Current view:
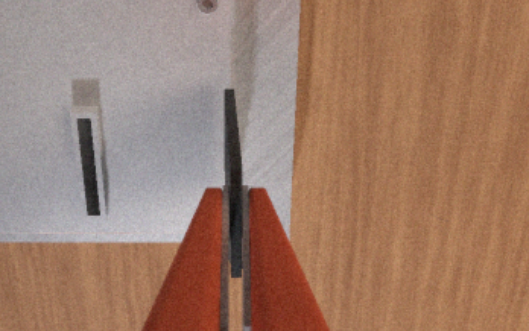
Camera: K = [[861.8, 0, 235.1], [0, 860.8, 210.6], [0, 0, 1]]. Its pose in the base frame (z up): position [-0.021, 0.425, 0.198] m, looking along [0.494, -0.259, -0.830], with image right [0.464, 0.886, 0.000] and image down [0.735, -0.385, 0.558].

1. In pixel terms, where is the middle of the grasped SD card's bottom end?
(229,140)
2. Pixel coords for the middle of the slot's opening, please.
(88,168)
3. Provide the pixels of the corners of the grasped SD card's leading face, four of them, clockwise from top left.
(223,88), (234,88), (234,187), (224,188)
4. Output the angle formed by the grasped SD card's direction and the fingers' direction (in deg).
4
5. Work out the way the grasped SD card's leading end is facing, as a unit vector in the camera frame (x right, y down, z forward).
[-0.05, -0.56, 0.83]
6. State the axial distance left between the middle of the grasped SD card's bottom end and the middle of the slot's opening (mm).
2
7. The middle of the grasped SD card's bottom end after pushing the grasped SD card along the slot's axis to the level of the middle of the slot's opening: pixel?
(229,136)
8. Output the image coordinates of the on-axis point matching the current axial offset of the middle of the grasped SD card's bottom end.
(87,172)
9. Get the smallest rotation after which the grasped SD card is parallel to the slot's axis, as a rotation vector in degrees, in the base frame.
[2, -1, 0]
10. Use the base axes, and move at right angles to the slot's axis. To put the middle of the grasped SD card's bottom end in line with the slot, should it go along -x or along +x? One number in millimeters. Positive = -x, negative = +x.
+7
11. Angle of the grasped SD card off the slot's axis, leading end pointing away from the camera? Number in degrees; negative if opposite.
+1
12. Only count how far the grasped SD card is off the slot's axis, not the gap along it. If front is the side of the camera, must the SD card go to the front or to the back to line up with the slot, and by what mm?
To the back, 13 mm.
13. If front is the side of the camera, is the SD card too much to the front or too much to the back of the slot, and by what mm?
Too much to the front, 13 mm.
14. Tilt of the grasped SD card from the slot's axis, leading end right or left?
left
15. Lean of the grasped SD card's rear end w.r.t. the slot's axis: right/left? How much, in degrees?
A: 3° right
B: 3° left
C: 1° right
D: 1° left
A
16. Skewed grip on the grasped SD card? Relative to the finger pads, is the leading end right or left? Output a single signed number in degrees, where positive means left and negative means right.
+3
